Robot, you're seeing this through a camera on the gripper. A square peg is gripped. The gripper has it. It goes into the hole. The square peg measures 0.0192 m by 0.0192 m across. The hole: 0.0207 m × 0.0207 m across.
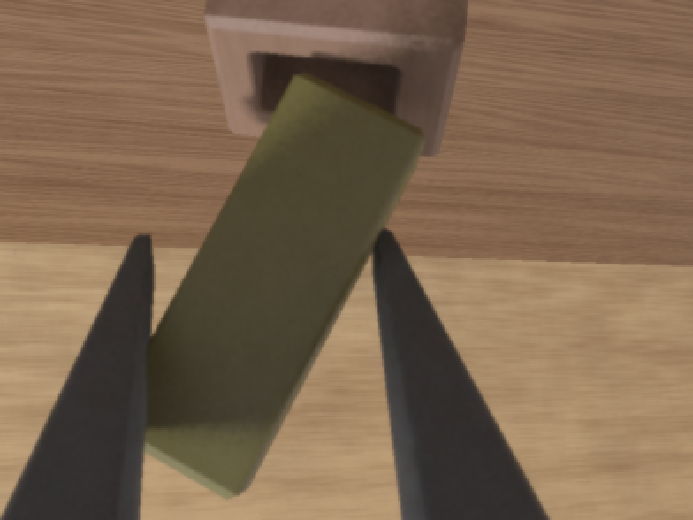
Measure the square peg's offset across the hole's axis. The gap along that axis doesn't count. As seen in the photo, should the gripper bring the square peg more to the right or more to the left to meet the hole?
It should bring it more to the left.
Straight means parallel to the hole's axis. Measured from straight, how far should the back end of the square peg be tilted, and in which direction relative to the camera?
9.2°, toward the camera
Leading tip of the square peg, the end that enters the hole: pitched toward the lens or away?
Toward the lens
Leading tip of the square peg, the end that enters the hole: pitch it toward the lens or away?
Away
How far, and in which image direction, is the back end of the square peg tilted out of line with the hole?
19.8° to the left
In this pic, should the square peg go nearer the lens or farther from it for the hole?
Farther
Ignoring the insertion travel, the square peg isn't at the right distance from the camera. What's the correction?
Move it farther from the camera.
